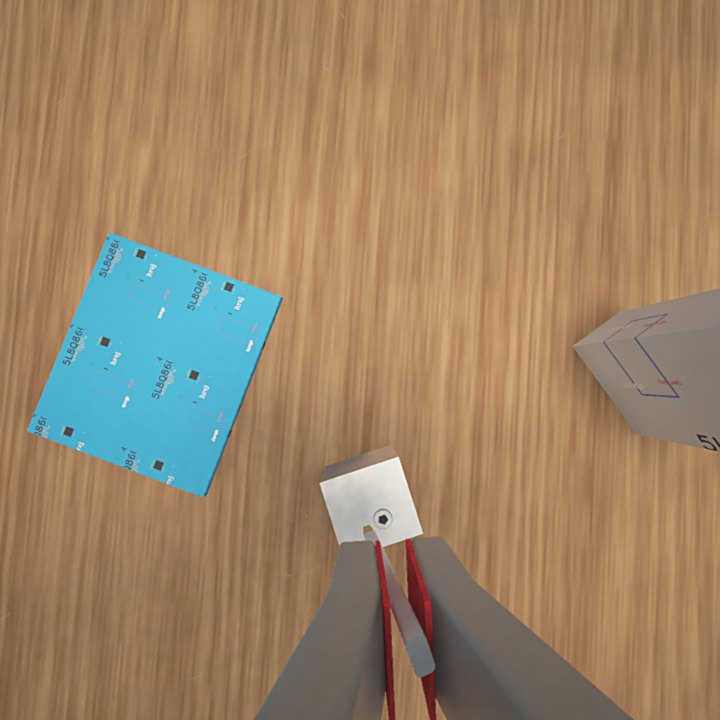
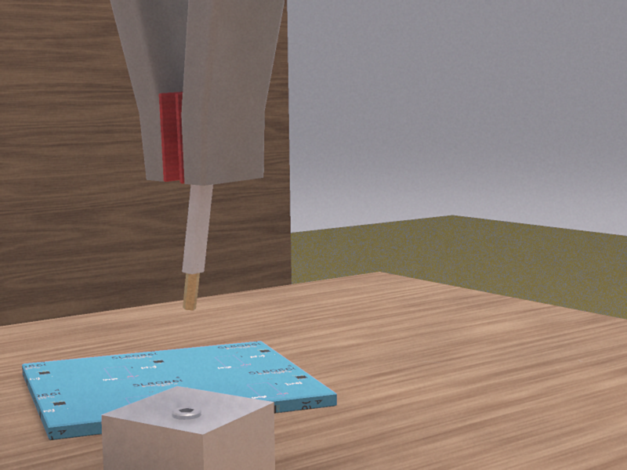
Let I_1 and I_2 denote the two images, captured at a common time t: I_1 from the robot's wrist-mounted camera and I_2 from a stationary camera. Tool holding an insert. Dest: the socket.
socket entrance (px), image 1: [383, 519]
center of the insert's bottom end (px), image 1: [367, 529]
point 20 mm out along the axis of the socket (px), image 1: [386, 539]
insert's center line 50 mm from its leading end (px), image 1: [396, 599]
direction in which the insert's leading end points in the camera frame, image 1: [-0.12, 0.12, 0.99]
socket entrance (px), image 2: [186, 410]
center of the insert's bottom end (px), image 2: [189, 308]
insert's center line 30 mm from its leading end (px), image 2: [199, 213]
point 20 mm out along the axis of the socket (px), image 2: [184, 345]
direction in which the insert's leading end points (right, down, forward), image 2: [-0.12, 0.98, 0.16]
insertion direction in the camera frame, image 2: [0.01, 0.99, 0.13]
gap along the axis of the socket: 29.1 mm
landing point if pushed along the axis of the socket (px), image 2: [191, 399]
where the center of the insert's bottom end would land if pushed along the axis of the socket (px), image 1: [365, 503]
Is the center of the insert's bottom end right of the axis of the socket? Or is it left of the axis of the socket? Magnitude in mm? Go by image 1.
left, 7.0 mm
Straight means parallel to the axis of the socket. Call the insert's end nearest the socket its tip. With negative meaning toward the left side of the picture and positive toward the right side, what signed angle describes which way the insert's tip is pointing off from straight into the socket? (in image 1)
-7°
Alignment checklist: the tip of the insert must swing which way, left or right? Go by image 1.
right
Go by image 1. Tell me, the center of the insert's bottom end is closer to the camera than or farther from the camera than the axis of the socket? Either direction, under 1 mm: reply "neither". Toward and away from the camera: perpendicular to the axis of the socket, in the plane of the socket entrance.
closer
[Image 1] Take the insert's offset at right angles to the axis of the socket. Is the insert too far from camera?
No
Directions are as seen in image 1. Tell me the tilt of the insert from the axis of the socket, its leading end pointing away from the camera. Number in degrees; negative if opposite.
3
